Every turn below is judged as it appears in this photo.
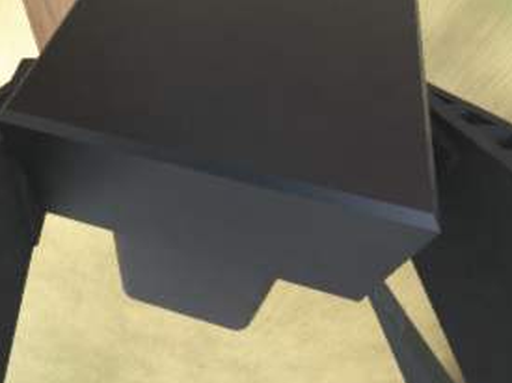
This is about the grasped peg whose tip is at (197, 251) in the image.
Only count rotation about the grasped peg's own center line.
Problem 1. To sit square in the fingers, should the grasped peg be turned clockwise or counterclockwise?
counterclockwise
